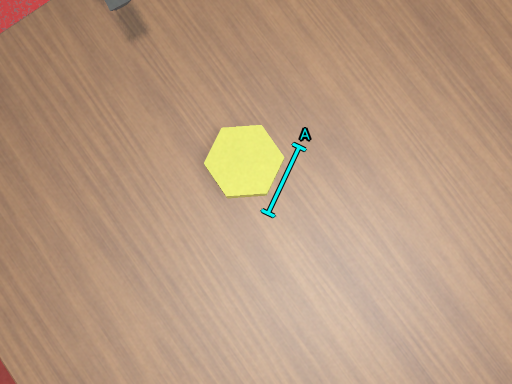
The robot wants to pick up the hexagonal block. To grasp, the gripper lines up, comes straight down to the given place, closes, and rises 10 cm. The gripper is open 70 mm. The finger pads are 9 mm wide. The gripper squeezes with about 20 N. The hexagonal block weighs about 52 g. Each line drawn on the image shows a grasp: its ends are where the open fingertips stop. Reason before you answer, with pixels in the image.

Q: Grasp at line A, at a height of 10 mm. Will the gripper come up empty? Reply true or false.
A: Open fingertips: (268, 213) and (299, 147)
Way in: clear.
Between the pads: nothing. They close 4 mm to the side of it.
Answer: true
